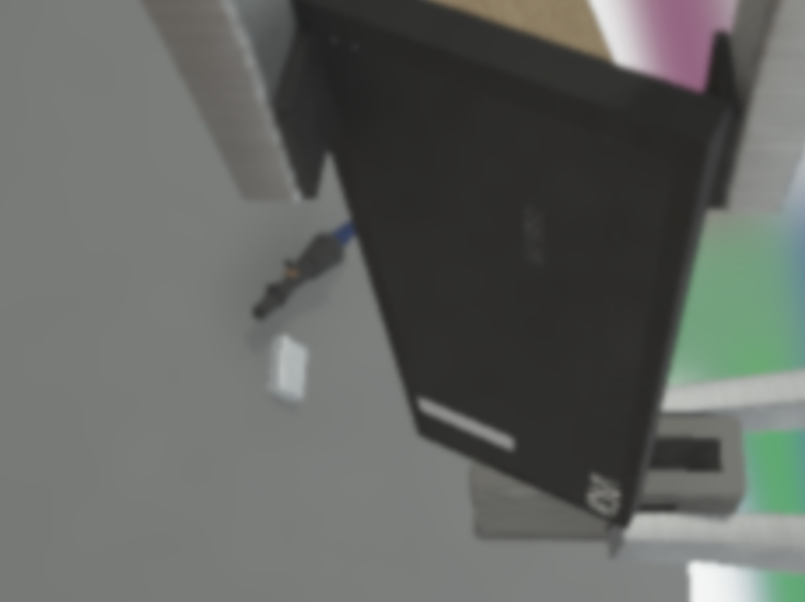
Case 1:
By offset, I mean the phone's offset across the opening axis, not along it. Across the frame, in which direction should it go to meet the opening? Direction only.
right
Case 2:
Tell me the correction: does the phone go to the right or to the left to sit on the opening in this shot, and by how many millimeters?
To the right, 22.3 millimeters
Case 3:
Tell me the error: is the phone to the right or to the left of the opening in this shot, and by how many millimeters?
To the left, 22.3 millimeters
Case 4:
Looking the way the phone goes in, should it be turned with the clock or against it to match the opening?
Against it
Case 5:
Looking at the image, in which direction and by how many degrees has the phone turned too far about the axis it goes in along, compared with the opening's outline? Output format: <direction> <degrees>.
clockwise 25
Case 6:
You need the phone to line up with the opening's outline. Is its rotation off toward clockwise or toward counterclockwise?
It's off toward clockwise.
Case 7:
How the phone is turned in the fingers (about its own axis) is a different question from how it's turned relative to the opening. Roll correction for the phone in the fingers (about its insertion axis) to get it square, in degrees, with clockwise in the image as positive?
-25°
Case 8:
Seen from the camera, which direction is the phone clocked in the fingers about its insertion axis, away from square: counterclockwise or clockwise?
clockwise
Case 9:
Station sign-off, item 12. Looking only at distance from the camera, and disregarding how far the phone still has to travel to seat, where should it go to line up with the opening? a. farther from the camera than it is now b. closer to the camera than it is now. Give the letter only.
a
